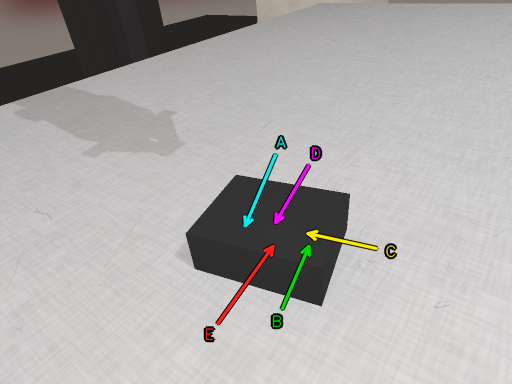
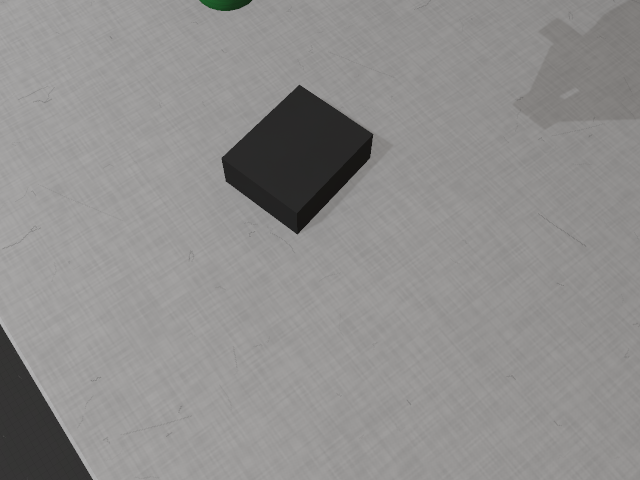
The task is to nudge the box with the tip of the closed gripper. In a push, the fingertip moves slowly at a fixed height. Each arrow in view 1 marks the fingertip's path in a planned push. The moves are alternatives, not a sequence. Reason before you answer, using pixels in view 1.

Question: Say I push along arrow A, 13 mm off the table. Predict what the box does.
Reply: Center of mass: (272, 231)
Path: (275, 154) to (245, 225)
Looking along the push, its line passes 14 mm right of the center of mass.
Pushing on the right turns it counterclockwise.
Answer: It slides, and turns counterclockwise by about 35° (seen from above).

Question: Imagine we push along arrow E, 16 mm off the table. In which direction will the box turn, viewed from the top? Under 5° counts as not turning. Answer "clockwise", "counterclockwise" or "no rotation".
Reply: Center of mass: (272, 231)
Path: (218, 323) to (272, 246)
Looking along the push, its line passes 7 mm right of the center of mass.
Pushing on the right turns it counterclockwise.
Answer: counterclockwise
